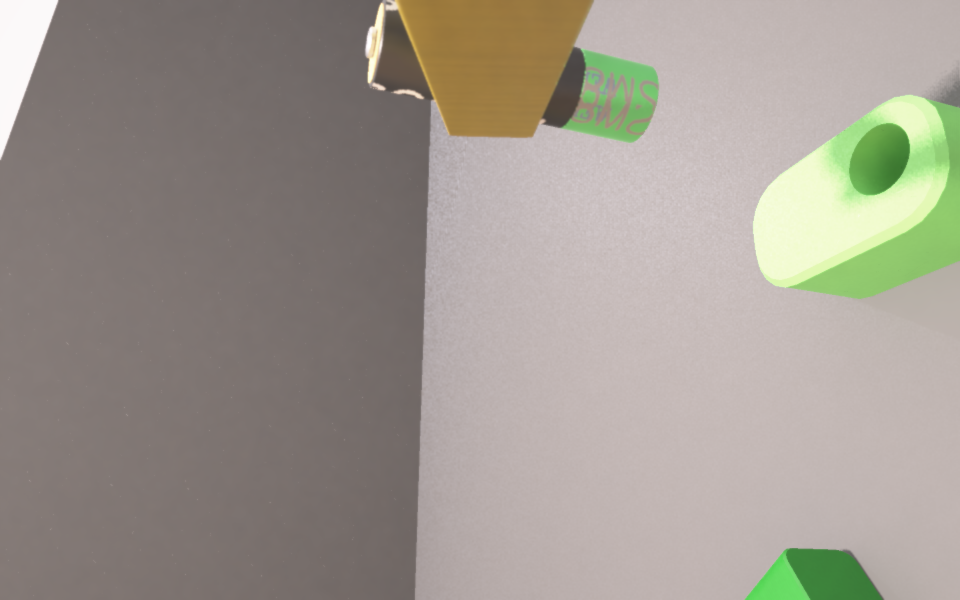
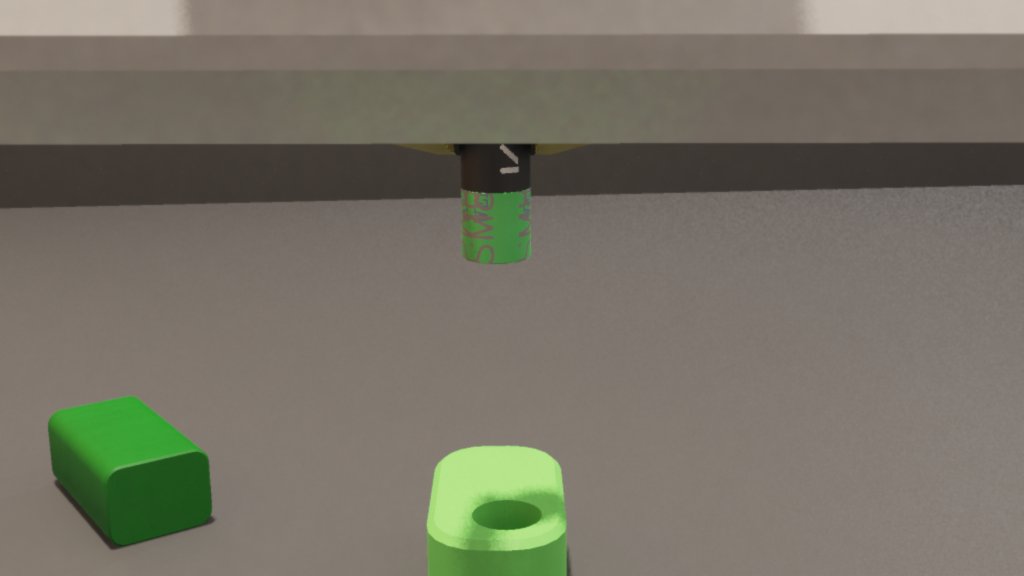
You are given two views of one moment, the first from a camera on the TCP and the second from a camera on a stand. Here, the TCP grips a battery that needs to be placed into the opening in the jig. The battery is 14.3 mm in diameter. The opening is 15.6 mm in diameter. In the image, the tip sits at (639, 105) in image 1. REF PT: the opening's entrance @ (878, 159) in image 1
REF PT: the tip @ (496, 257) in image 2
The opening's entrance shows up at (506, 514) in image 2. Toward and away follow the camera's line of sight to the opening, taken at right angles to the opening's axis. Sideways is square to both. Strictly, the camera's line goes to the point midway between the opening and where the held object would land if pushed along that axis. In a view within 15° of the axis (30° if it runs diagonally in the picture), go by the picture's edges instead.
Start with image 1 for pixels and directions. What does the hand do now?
Shift the battery 2.6 mm away from the camera. Then guide it straight in.

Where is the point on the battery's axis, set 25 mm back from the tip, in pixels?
(515, 76)

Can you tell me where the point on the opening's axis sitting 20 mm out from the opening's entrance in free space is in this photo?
(801, 141)

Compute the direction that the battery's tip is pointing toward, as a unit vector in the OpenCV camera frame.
[0.95, 0.13, 0.28]

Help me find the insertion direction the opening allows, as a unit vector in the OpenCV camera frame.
[0.95, 0.13, 0.28]

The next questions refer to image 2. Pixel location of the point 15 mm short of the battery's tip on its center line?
(495, 185)

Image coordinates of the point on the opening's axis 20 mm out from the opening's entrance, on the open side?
(506, 429)

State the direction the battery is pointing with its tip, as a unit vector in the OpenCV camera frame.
[0.01, 0.97, 0.24]

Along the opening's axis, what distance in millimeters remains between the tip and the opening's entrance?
58.9 mm

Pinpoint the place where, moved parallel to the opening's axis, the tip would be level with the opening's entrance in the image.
(498, 518)

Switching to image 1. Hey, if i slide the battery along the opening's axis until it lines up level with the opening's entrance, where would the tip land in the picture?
(886, 162)

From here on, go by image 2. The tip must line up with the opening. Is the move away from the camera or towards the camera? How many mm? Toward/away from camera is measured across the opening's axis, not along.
1.9 mm away

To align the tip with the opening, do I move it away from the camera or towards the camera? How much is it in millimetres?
1.9 mm away
